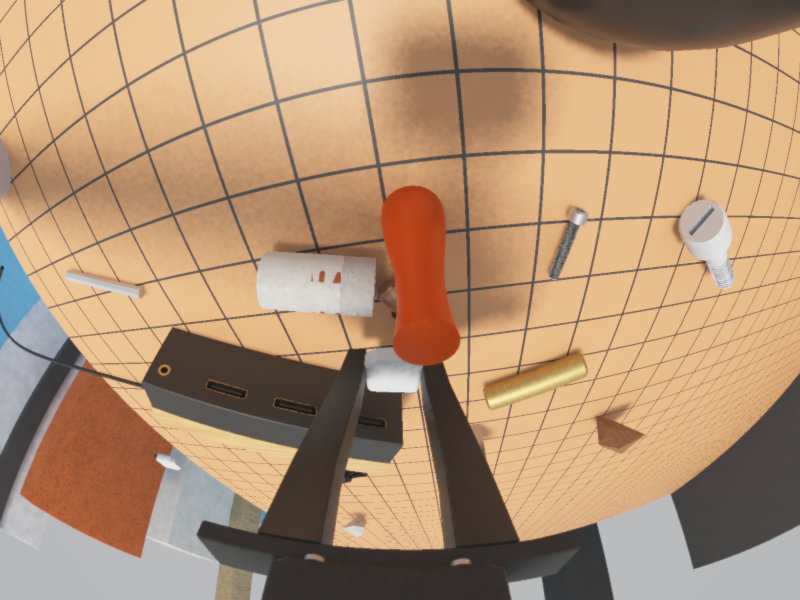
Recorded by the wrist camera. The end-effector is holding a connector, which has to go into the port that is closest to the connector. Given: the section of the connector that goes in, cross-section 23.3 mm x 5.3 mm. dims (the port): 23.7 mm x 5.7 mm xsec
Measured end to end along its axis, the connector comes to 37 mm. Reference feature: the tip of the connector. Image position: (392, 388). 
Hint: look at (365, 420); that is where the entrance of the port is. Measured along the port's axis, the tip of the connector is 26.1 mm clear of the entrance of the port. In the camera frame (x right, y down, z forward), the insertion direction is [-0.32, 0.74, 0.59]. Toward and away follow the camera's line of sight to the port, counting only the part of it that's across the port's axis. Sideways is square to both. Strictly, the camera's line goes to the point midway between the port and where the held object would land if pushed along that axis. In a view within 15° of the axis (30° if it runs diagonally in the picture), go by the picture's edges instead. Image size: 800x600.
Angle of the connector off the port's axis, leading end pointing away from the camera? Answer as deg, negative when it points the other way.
+17
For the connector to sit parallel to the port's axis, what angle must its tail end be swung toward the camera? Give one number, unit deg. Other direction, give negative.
-17
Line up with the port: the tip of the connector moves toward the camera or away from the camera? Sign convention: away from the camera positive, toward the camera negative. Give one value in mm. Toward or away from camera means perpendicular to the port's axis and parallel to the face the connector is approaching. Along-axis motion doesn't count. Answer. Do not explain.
-10
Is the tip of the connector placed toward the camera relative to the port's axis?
No
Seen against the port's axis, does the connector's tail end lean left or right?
Left
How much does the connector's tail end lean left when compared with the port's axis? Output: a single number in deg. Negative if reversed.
+11
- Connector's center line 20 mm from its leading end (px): (393, 371)
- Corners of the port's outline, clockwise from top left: (345, 412), (385, 419), (385, 428), (344, 421)
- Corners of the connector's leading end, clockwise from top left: (371, 383), (414, 384), (414, 393), (370, 392)
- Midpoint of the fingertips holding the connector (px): (393, 362)
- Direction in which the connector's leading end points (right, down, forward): [-0.04, 0.63, 0.77]
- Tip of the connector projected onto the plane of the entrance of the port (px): (379, 412)
